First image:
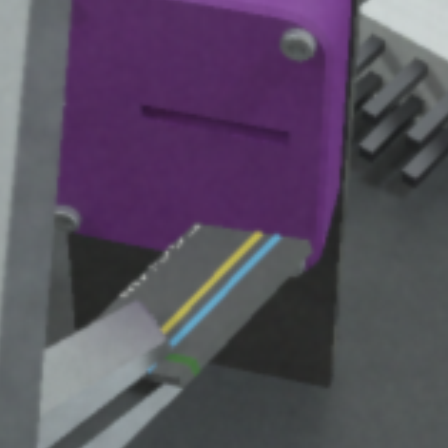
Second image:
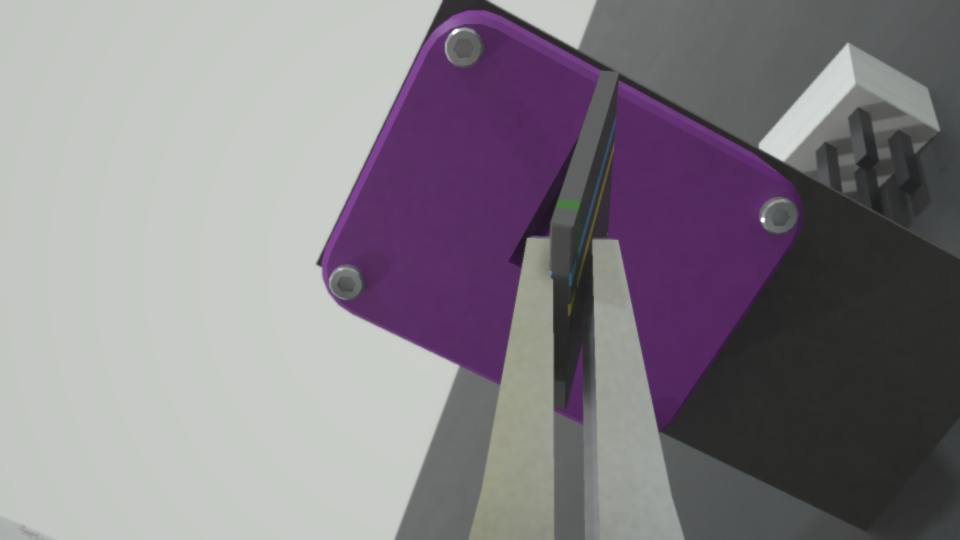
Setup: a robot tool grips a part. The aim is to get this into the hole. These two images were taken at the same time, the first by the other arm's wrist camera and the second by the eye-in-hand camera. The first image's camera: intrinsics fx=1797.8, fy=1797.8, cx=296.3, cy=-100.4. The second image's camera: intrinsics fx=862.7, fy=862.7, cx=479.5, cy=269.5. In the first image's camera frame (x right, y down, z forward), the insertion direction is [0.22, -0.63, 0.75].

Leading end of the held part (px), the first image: (253, 236)
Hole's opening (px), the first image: (215, 125)
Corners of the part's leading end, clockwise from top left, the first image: (195, 222), (308, 239), (313, 250), (200, 233)
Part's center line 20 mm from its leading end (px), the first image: (172, 317)
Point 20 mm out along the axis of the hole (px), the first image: (183, 217)
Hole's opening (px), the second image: (556, 197)
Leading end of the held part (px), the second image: (605, 158)
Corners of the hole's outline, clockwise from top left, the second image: (588, 119), (608, 130), (527, 271), (508, 261)
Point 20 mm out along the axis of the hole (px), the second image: (565, 236)
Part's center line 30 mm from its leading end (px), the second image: (562, 312)
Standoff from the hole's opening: 21.9 mm
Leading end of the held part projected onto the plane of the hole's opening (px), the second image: (589, 127)
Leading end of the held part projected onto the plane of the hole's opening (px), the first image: (284, 134)
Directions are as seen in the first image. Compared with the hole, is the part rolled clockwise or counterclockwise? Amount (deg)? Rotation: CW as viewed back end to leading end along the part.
Counterclockwise, 26.8°
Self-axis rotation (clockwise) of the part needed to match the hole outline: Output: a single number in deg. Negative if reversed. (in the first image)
26.8
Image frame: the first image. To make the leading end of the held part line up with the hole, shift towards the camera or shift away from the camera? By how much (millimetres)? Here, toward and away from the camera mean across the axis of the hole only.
Away, 3.4 mm
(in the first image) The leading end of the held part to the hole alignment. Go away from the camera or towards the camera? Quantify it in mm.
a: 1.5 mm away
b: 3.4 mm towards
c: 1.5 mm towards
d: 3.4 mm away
d
